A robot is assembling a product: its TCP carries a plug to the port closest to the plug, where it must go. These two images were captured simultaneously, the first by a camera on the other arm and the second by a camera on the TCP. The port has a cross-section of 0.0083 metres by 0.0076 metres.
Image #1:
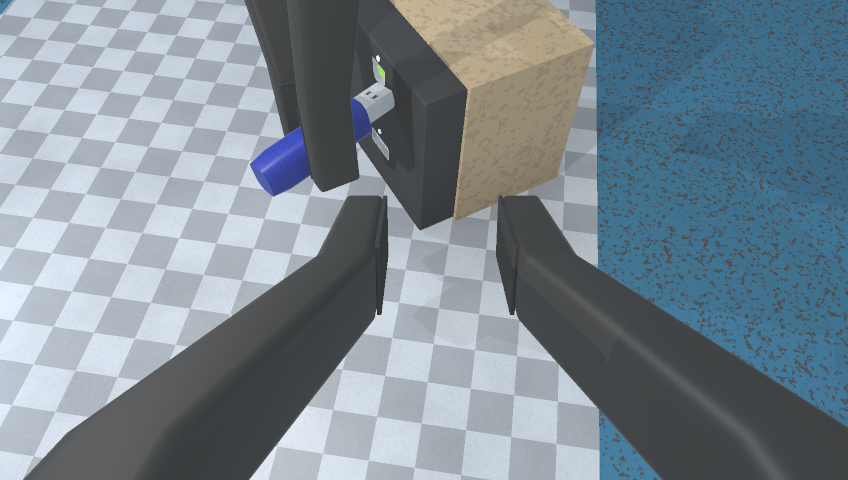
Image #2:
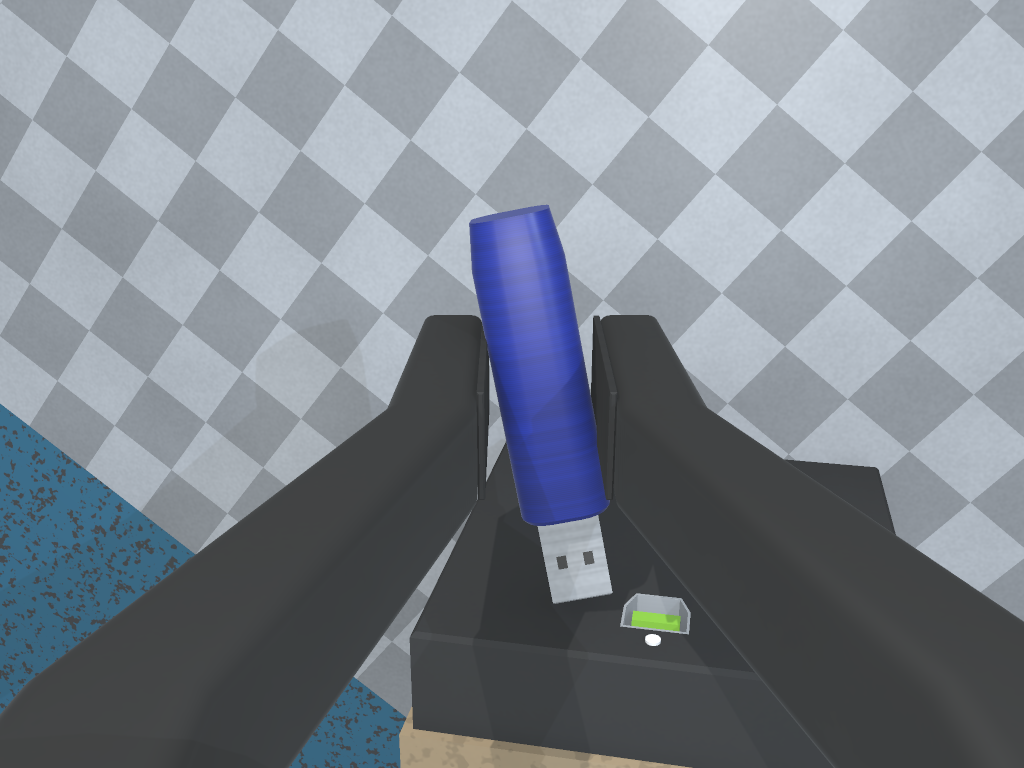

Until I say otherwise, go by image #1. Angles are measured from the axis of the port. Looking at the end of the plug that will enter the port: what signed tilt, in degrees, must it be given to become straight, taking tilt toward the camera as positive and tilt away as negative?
5°

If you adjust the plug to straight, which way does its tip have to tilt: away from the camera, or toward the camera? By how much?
Toward the camera, 5 degrees

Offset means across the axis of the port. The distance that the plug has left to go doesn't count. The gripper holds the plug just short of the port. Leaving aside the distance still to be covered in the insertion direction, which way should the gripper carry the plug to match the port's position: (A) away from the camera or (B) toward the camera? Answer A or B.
A

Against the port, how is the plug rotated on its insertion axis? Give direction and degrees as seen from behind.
Anticlockwise 11°

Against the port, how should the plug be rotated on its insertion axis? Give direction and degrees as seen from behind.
Clockwise 11°

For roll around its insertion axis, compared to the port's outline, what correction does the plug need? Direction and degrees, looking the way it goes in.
Clockwise 11°

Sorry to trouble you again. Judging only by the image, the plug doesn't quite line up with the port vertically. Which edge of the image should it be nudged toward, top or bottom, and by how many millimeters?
Top, 7.4 mm

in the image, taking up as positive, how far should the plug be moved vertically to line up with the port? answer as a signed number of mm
+7.4 mm

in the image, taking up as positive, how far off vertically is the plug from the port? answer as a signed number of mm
-7.4 mm

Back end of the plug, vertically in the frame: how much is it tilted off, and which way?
13°, down

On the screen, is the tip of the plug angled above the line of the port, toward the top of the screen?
Yes

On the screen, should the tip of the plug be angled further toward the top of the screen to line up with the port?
No
